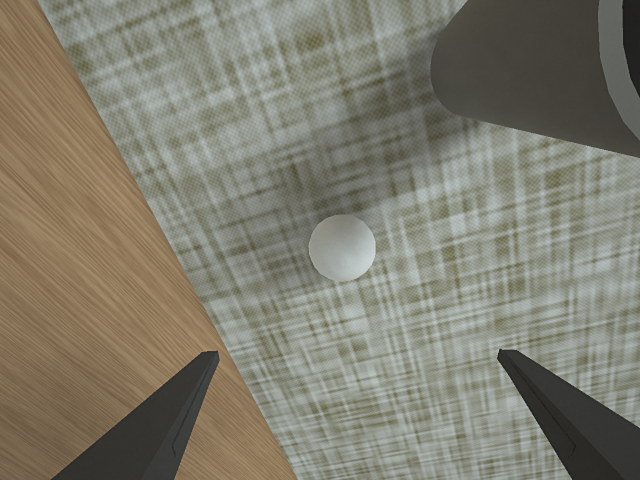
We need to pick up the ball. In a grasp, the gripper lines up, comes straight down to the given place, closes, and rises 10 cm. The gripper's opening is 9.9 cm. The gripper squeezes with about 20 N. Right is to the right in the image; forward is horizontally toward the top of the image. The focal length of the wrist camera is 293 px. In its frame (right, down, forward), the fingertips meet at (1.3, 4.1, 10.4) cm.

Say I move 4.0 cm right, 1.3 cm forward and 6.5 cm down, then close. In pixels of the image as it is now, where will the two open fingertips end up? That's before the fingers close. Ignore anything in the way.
(327, 249) and (511, 246)

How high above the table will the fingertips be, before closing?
2.0 cm

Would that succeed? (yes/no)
no

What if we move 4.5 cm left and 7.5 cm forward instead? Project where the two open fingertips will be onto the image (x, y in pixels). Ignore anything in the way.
(13, 132) and (389, 123)

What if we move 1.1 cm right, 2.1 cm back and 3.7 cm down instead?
(271, 333) and (470, 331)
